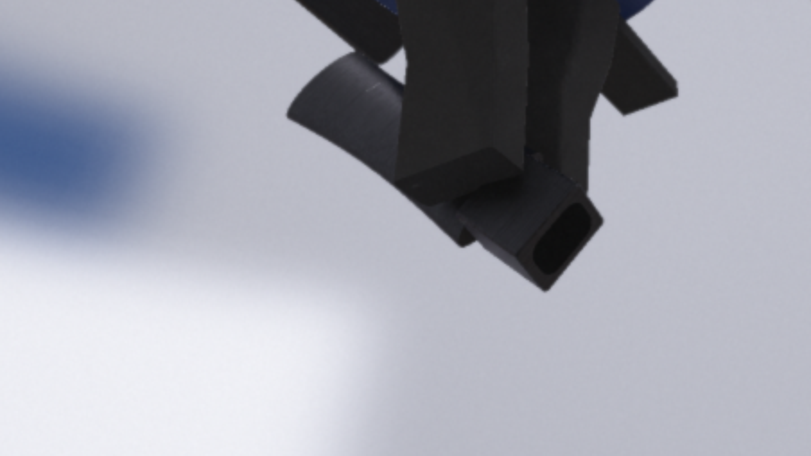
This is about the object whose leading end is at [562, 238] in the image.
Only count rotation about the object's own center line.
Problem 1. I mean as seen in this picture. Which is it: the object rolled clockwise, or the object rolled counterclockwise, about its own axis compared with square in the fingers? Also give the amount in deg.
clockwise, 10 degrees
